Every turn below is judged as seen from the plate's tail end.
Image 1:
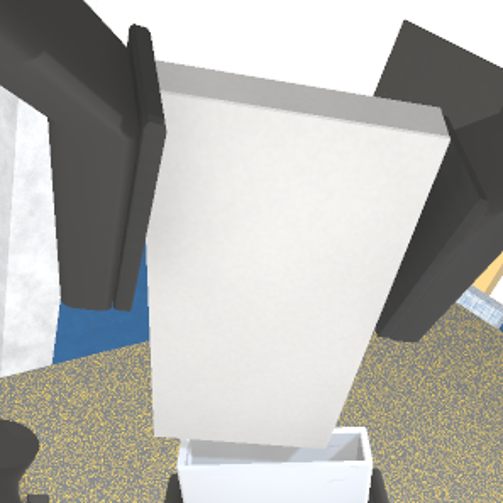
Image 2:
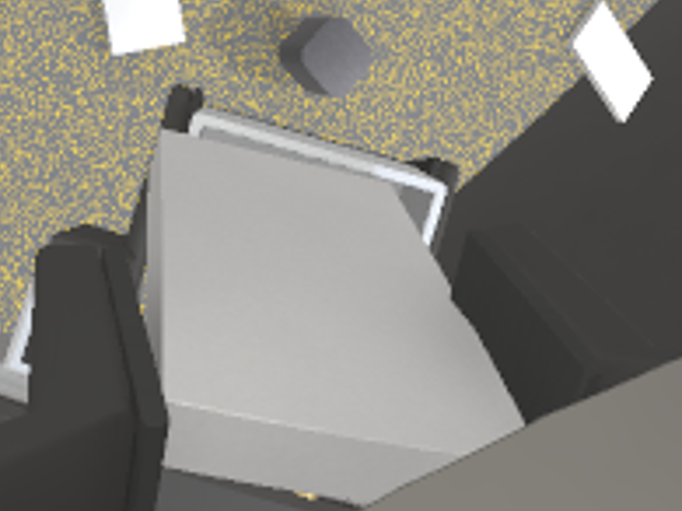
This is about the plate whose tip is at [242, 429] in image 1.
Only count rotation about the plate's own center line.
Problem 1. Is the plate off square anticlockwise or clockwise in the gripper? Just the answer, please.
clockwise
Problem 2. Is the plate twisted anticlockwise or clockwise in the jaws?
clockwise
